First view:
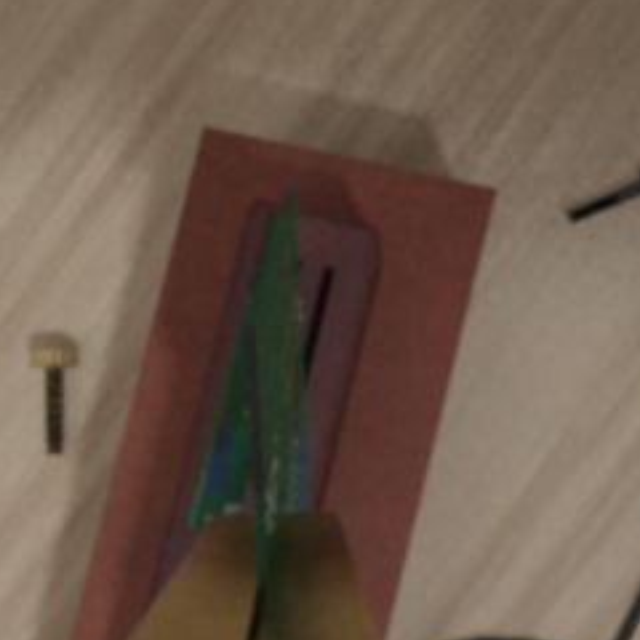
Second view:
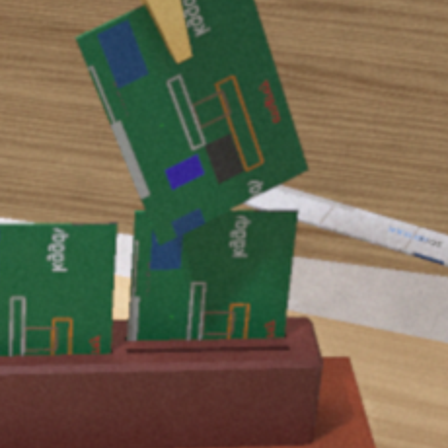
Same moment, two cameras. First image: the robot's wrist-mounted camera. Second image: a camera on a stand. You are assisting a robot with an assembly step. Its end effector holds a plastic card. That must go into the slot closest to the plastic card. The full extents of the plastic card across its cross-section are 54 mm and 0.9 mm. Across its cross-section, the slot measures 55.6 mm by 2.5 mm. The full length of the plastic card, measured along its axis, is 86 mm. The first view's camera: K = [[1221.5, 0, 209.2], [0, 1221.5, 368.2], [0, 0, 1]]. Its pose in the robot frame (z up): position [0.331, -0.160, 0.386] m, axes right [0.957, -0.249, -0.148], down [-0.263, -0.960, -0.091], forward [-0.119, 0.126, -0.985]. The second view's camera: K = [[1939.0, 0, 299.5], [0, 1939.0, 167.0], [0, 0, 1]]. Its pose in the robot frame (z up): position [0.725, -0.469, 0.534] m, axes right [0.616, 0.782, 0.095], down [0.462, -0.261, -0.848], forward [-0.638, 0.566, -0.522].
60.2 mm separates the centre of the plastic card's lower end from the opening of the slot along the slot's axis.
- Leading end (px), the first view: (300, 356)
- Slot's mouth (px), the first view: (296, 398)
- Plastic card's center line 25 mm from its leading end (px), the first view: (293, 406)
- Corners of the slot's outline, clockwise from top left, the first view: (324, 265), (335, 268), (269, 532), (257, 529)
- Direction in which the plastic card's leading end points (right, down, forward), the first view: [0.11, -0.28, 0.95]
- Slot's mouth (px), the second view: (208, 349)
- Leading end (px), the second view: (234, 207)
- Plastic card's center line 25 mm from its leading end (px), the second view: (214, 150)
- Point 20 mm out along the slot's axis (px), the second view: (212, 301)
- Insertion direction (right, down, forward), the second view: [-0.09, 0.85, 0.52]
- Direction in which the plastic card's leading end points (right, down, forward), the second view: [0.24, 0.72, 0.65]
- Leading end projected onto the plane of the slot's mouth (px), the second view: (220, 357)
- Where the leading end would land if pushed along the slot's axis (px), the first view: (322, 386)
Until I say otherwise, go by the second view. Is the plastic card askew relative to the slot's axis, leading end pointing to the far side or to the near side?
Far side
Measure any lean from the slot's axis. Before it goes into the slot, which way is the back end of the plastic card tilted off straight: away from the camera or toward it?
The back end is tilted 11° toward the camera.
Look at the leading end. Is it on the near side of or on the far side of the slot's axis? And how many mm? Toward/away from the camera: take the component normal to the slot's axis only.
3.7 mm to the near side
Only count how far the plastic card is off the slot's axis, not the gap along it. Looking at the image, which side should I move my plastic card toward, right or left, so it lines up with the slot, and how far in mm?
Left, 4.3 mm
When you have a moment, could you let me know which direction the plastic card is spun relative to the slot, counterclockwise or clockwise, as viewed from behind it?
Counterclockwise
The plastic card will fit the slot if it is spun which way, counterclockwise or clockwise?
clockwise
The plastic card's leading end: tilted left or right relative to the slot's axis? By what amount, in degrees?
19° right
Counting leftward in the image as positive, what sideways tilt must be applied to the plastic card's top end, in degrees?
-19°
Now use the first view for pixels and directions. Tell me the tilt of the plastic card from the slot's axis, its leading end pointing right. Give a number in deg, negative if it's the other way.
-2
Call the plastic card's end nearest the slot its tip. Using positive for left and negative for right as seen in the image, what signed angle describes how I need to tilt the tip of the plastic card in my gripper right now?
-2°
